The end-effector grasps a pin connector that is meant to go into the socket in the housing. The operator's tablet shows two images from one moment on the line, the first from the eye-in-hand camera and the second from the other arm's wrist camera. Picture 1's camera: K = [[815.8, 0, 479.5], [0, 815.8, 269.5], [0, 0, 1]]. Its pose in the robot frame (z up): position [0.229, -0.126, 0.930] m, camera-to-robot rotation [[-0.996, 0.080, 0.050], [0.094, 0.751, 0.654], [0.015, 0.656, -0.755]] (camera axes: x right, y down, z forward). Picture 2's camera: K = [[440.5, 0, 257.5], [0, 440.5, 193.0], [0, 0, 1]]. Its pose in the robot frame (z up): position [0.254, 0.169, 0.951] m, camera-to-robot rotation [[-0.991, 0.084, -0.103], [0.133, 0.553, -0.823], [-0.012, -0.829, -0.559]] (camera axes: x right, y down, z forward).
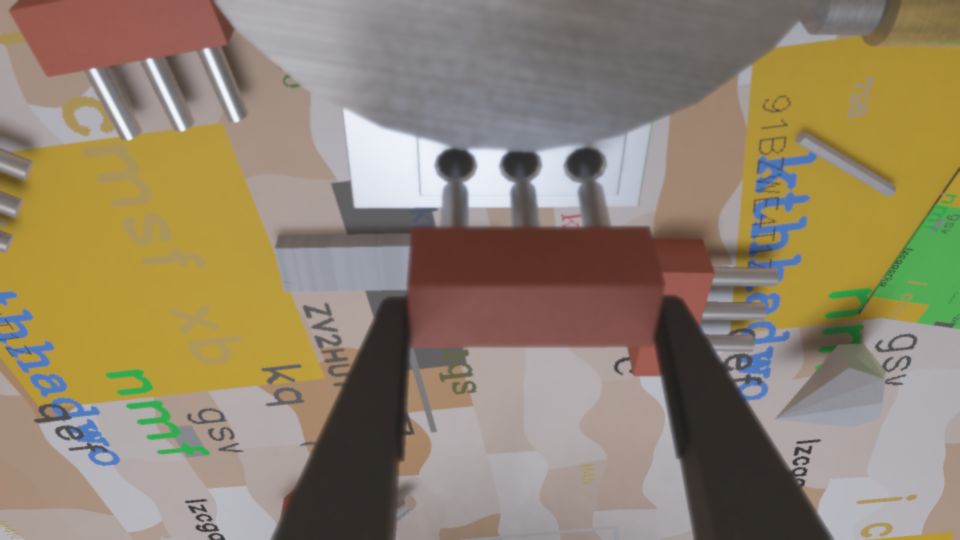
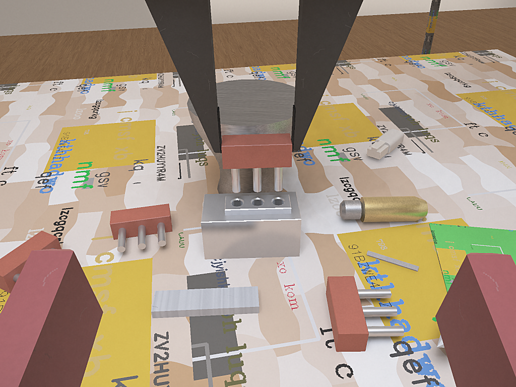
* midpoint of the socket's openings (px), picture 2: [257, 201]

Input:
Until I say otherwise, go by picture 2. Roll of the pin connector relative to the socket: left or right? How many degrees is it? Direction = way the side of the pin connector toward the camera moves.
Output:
0.0 degrees
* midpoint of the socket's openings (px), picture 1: [520, 165]

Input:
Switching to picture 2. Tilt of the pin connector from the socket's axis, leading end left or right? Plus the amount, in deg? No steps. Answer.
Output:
right, 0.2 degrees
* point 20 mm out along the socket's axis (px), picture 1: [526, 232]
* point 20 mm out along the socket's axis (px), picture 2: [257, 172]
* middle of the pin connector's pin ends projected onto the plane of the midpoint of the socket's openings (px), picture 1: [520, 165]
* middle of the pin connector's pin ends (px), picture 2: [257, 189]
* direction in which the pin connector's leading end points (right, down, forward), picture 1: [-0.01, -0.65, 0.76]
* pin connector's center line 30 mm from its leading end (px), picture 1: [533, 308]
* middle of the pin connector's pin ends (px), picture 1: [522, 191]
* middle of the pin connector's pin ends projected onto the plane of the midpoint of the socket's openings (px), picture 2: [257, 201]
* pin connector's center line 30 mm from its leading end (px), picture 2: [256, 143]

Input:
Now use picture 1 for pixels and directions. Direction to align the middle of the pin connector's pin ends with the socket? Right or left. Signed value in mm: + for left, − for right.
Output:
0.0
